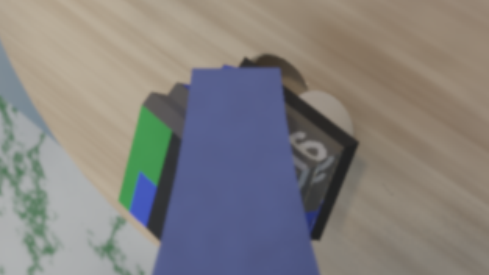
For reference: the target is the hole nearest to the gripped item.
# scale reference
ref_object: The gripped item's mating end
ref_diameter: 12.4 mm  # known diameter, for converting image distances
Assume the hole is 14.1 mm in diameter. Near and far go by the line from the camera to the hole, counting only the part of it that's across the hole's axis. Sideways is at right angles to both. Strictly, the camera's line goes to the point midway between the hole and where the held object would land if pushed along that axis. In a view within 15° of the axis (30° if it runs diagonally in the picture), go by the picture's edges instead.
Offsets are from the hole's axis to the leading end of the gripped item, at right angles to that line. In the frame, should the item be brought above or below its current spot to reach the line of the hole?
Above
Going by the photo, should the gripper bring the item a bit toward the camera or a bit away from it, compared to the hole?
A bit away from the camera, 6.3 mm.
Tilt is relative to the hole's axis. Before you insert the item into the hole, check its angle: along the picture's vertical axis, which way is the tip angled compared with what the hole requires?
Down
